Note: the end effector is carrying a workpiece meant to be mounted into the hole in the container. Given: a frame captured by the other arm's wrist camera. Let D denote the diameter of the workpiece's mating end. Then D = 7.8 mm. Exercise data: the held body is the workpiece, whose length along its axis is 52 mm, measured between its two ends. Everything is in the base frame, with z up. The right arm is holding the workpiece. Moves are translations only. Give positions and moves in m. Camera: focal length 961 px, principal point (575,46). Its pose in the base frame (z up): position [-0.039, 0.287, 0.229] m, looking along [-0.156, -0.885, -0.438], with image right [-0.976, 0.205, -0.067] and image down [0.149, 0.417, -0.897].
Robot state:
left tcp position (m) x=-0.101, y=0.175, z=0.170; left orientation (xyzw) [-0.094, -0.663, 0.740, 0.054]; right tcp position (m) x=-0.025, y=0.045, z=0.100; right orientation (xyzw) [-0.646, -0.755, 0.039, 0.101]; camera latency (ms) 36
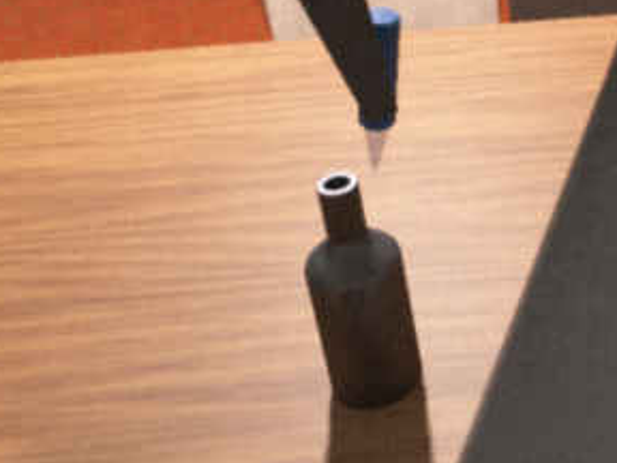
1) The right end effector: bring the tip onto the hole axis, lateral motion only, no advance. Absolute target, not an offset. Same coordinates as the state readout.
x=-0.014, y=0.046, z=0.100
